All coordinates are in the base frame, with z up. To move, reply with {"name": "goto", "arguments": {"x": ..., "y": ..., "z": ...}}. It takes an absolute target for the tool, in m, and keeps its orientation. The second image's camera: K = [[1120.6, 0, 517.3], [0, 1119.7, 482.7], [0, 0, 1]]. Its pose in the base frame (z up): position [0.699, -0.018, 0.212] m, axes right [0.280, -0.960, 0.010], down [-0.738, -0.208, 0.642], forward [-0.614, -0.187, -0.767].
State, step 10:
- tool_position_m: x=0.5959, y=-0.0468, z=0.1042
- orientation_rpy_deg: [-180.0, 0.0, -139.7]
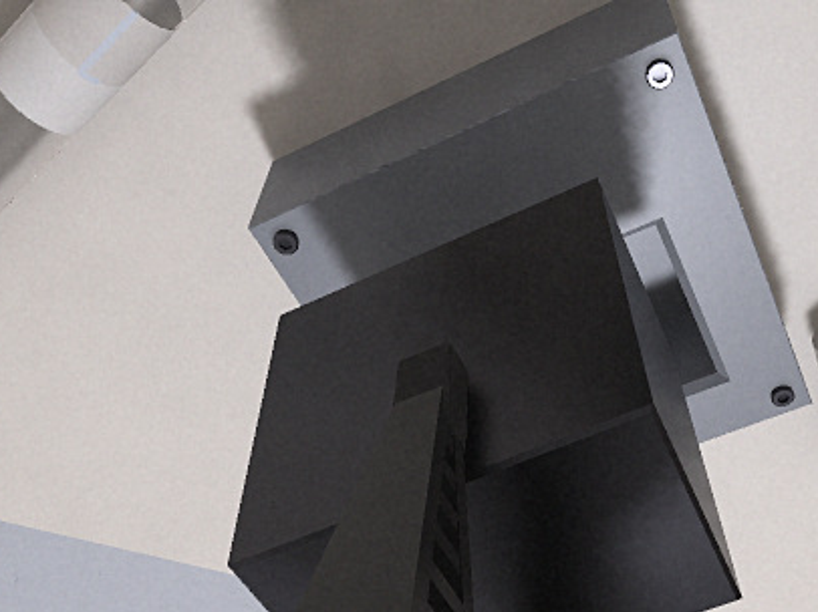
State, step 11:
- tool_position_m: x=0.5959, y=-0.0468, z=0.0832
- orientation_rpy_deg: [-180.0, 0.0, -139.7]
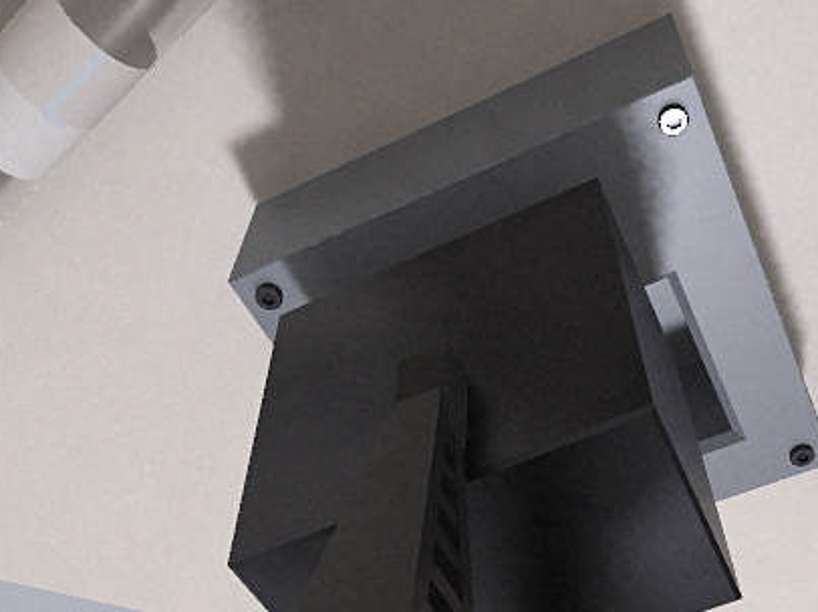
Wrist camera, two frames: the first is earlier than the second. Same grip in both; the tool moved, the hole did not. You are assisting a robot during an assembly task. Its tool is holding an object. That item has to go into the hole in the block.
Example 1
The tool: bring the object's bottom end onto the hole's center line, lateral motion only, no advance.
{"name": "goto", "arguments": {"x": 0.5746, "y": -0.0684, "z": 0.0832}}
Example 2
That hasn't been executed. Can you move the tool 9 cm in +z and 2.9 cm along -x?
{"name": "goto", "arguments": {"x": 0.5669, "y": -0.0468, "z": 0.1732}}
